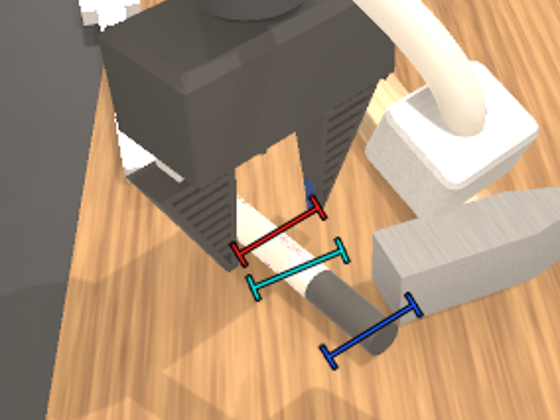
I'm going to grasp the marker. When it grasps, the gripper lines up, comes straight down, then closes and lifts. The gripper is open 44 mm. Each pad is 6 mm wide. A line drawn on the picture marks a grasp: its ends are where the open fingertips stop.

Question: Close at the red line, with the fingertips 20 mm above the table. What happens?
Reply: The fingers miss it, and close on air.
